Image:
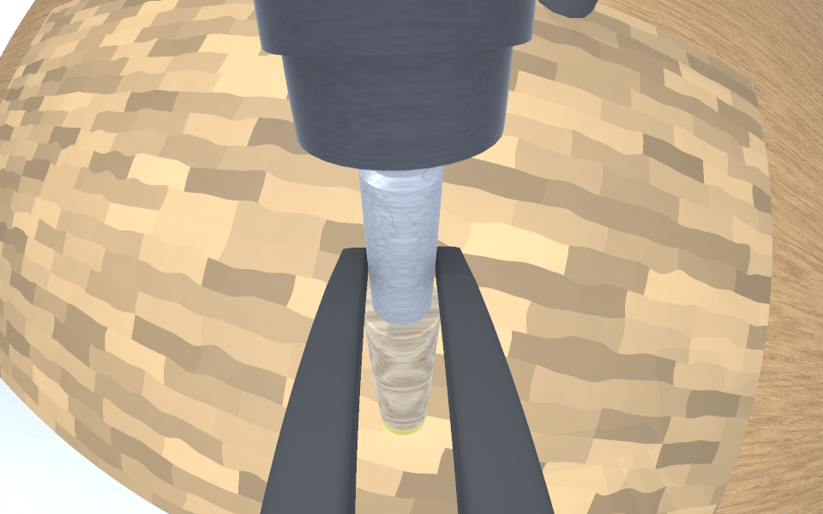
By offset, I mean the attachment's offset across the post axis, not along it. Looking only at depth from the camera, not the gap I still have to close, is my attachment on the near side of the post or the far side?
It's on the near side.
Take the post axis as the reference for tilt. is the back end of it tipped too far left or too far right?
left
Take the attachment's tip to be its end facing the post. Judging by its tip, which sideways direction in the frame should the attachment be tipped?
Left
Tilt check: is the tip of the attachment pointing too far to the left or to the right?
right
